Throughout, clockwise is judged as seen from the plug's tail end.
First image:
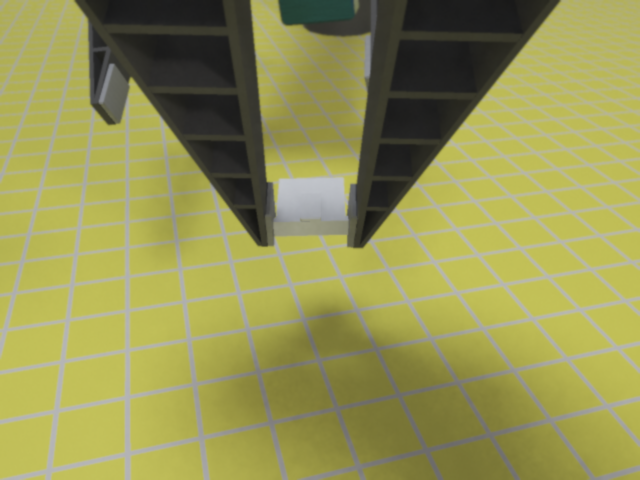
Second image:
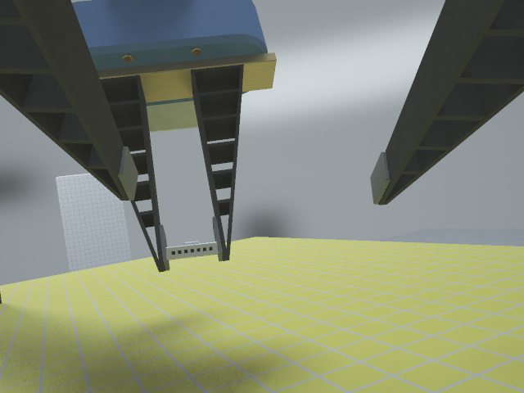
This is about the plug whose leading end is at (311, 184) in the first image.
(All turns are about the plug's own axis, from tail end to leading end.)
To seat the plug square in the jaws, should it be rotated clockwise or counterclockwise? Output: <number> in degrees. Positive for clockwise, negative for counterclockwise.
3
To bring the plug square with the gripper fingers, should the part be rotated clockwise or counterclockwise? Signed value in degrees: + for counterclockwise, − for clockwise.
-3
